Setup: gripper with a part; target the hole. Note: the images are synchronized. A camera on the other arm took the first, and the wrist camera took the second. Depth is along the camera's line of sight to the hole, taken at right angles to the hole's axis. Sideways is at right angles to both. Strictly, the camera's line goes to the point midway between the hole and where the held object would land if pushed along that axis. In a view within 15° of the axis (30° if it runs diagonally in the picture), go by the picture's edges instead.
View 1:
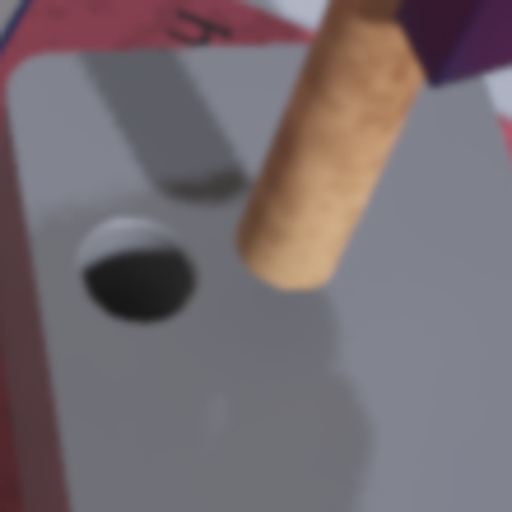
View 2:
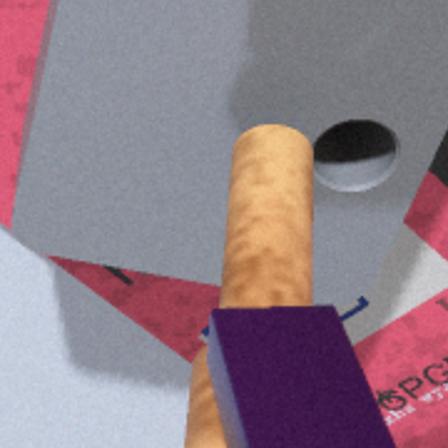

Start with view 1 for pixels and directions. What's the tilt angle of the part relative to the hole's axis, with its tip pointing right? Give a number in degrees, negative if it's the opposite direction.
-1
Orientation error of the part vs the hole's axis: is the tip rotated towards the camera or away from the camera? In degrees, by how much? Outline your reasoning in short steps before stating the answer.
Tip at [285, 247]
30 mm back along its center line: [361, 73]
If it were straight, that would be at [348, 105]
The difference has a component of 36.9 px away from the camera
At about 6.95 px/mm, that's 36.9 / 6.95 = 5.3 mm
Its tail end leans asin(5.3 / 30) = 10° that way, so its tip points towards the camera
Answer: towards, 10 degrees
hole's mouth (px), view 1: [137, 270]
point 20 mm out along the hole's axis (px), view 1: [165, 183]
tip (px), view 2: [272, 154]
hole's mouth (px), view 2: [354, 156]
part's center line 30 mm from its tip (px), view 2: [266, 291]
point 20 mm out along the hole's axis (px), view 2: [375, 228]
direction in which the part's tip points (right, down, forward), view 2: [0.20, -0.68, 0.71]
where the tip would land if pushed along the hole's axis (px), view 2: [266, 123]
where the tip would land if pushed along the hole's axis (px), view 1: [268, 285]
